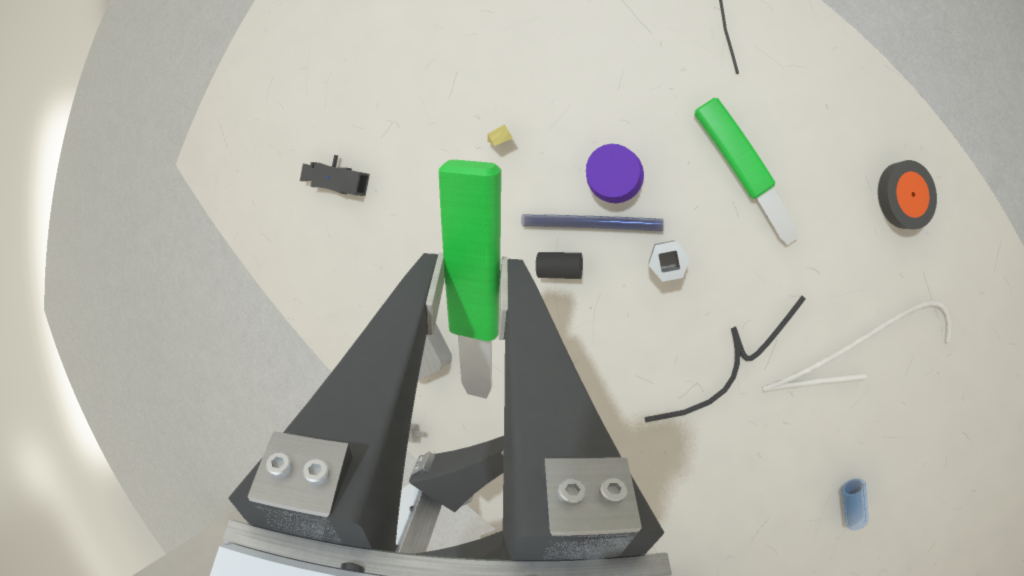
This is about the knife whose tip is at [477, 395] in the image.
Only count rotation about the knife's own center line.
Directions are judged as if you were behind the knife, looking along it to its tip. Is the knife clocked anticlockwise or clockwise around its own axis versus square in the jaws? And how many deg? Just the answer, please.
Clockwise, 17°
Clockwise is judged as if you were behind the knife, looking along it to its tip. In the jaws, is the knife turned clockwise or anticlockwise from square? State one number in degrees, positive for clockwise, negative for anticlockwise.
17
